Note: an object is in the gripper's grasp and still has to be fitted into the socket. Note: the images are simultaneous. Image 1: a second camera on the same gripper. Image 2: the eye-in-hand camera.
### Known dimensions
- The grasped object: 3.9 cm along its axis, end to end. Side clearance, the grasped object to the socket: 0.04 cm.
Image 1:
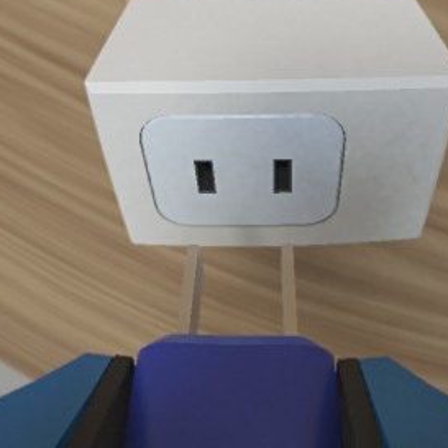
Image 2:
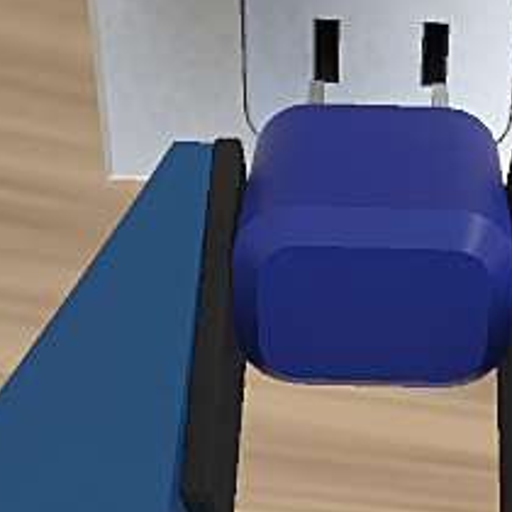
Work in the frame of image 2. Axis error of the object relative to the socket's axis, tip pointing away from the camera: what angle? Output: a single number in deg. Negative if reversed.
-0.1
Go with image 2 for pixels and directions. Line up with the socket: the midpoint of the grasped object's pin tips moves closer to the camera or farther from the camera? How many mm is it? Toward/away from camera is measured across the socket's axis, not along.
0.0 mm
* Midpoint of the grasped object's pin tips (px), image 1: (241, 256)
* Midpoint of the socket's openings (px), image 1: (243, 177)
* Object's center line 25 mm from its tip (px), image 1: (235, 427)
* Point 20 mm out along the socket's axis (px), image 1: (239, 279)
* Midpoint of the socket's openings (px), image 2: (380, 53)
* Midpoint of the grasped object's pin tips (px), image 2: (378, 109)
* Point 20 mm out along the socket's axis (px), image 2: (378, 124)
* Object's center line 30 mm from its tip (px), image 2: (374, 254)
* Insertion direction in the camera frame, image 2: [0.00, -0.52, 0.85]
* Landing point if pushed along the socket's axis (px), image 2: (379, 53)
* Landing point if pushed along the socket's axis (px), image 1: (244, 177)
